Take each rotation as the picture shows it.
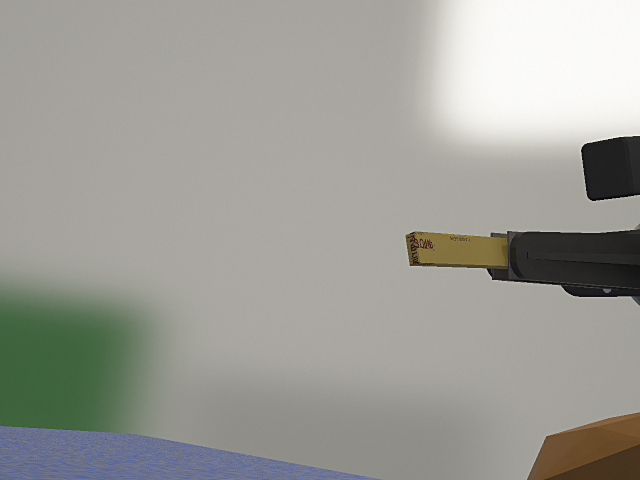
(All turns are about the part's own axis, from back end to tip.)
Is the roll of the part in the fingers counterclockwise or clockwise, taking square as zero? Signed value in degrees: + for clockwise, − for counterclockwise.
-10
